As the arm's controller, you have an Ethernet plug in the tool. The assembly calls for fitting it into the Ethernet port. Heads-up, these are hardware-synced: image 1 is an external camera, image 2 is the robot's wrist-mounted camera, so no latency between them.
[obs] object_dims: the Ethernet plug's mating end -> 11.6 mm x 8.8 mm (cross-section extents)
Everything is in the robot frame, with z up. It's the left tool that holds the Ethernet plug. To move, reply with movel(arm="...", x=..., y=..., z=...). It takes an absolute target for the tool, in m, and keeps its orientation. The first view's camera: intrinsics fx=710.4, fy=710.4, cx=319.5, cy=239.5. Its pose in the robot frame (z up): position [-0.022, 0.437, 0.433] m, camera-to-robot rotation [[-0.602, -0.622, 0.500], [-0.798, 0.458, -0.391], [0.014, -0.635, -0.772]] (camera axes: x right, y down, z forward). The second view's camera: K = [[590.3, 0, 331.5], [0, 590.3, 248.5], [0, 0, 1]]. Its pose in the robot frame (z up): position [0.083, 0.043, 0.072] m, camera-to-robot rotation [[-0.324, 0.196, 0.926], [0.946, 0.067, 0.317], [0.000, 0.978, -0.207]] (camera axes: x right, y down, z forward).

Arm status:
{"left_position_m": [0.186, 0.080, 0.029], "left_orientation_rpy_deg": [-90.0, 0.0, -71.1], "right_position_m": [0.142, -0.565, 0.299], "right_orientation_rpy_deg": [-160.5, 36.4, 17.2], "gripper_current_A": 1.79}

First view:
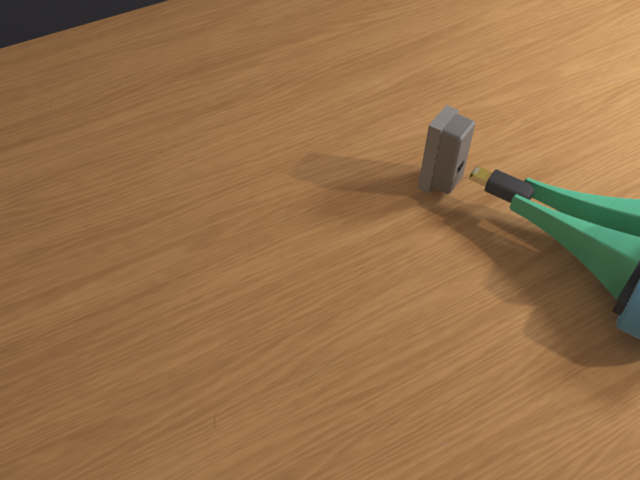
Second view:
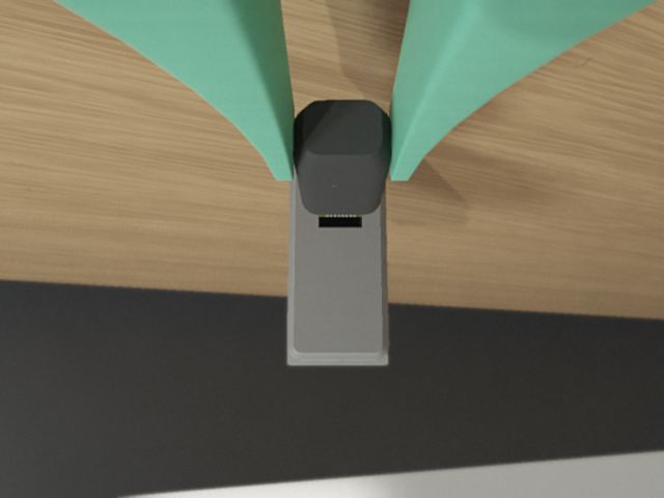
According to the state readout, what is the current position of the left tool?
[0.186, 0.080, 0.029]
